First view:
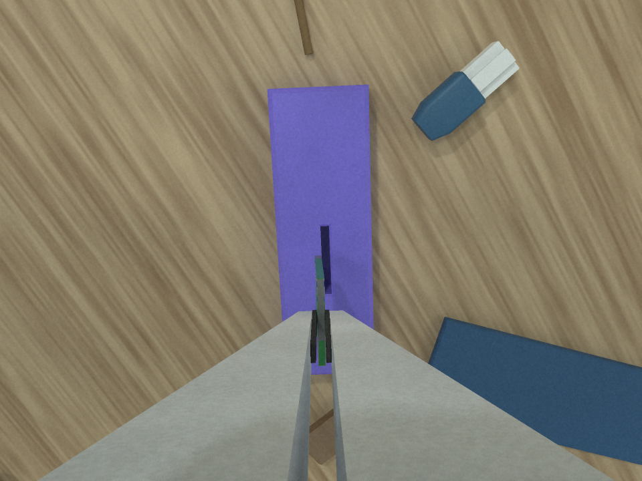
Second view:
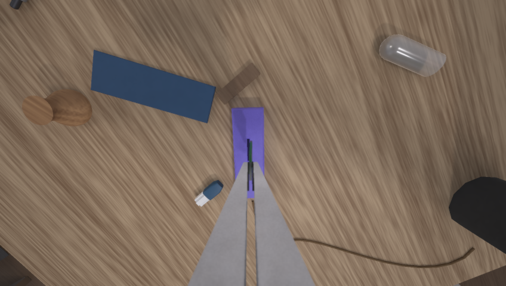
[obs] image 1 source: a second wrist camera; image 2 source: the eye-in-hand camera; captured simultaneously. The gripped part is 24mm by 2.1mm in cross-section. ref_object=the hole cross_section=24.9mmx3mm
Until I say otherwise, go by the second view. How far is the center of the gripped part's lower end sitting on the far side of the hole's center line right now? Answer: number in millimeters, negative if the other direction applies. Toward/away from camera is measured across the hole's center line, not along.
-4.3
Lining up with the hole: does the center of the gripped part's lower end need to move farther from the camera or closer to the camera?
farther
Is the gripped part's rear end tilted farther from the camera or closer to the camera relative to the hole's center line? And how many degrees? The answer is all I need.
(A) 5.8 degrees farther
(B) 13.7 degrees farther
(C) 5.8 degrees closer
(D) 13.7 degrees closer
A
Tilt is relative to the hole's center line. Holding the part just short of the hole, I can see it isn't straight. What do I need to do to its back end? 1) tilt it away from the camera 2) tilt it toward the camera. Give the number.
2
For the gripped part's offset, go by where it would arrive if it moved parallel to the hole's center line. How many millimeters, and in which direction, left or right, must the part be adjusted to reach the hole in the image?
2.7 mm, left
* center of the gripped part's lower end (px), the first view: (318, 292)
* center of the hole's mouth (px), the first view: (326, 261)
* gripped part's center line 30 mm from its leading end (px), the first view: (321, 320)
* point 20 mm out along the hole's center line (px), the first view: (327, 279)
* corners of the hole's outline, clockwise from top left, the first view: (320, 226), (329, 226), (331, 294), (323, 294)
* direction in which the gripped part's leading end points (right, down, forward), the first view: [-0.02, -0.16, 0.99]
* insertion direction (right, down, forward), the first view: [-0.01, -0.26, 0.97]
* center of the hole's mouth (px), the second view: (248, 150)
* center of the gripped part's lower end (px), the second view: (251, 152)
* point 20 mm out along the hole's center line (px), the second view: (248, 156)
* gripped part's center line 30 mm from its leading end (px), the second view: (250, 166)
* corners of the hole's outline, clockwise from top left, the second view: (246, 138), (249, 138), (250, 161), (247, 161)
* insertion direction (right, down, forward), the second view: [-0.01, -0.25, 0.97]
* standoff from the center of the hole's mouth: 20.0 mm
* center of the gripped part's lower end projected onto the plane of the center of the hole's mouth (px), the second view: (251, 146)
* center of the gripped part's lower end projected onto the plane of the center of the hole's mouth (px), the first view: (318, 272)
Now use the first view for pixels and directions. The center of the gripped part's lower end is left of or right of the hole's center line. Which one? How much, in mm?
left, 2.9 mm
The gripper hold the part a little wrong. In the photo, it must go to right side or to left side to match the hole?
Right side
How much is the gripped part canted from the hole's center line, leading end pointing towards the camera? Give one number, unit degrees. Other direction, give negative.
-5.8
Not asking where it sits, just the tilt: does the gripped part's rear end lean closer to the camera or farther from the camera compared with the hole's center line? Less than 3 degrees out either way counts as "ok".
closer
